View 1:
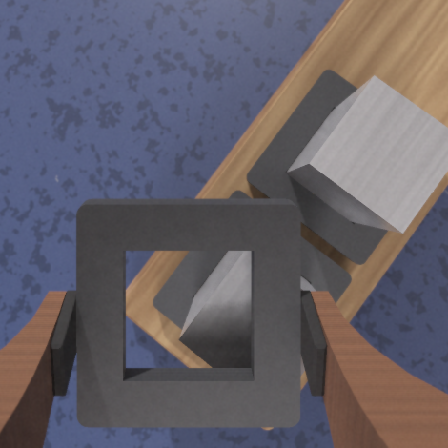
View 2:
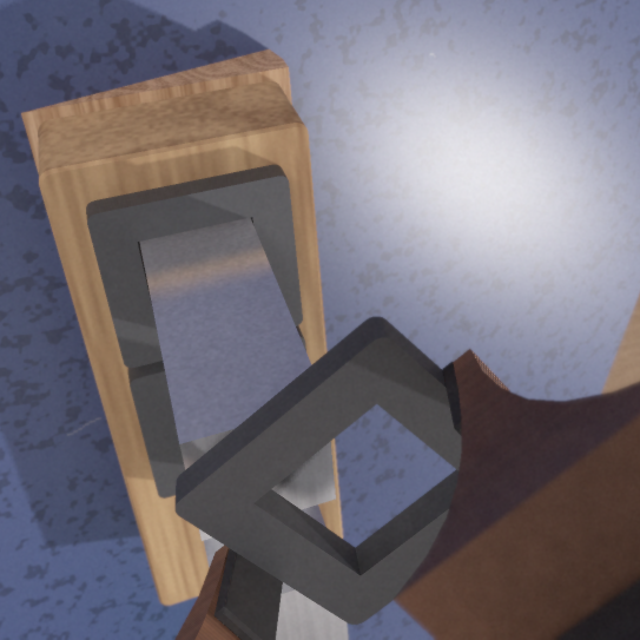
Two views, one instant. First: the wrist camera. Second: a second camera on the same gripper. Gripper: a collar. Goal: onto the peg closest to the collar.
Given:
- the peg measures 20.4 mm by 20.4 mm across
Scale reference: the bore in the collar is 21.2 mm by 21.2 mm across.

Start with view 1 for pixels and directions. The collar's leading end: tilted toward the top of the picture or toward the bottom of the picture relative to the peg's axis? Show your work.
Leading end at (188, 305)
10 mm back along its center line: (188, 328)
If it were straight, that would be at (184, 316)
The difference has a component of 12.2 px toward the bottom of the picture
At about 6.78 px/mm, that's 12.2 / 6.78 = 1.8 mm
Its rear end leans asin(1.8 / 10) = 10° that way, so its leading end points toward the top of the picture
Answer: up
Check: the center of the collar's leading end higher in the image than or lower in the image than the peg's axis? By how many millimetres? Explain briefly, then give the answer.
Leading end at (188, 305), peg at (259, 329)
Gap along the axis ≈ 6.8 mm
Pushed straight on, it lands at (190, 299)
Its miss has a component of 29.7 px toward the top of the picture
Scale that way ≈ 5.87 px/mm
Offset = 29.7 / 5.87 = 5.1 mm
Answer: higher, 5.1 mm
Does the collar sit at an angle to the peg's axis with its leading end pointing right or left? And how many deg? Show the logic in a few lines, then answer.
Leading end at (188, 305)
10 mm back along its center line: (188, 328)
If it were straight, that would be at (184, 316)
The difference has a component of 4.1 px right
At about 6.48 px/mm, that's 4.1 / 6.48 = 0.6 mm
Its rear end leans asin(0.6 / 10) = 3° that way, so its leading end points left
Answer: left, 3°
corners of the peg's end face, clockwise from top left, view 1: (247, 246), (341, 319), (271, 416), (178, 339)
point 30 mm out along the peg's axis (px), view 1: (268, 374)
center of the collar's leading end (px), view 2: (362, 468)
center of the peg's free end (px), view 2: (263, 473)
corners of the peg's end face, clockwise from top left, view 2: (179, 444), (327, 402), (335, 498), (201, 541)
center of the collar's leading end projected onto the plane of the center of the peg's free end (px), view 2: (346, 432)
